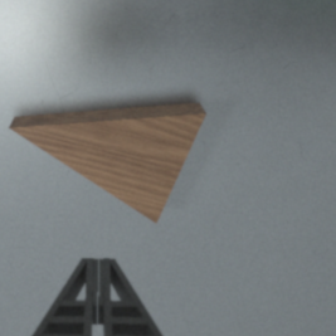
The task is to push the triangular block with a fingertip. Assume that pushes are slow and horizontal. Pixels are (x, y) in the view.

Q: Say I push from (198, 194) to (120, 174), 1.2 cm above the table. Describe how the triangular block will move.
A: It slides, and turns clockwise by about 20° (seen from above).
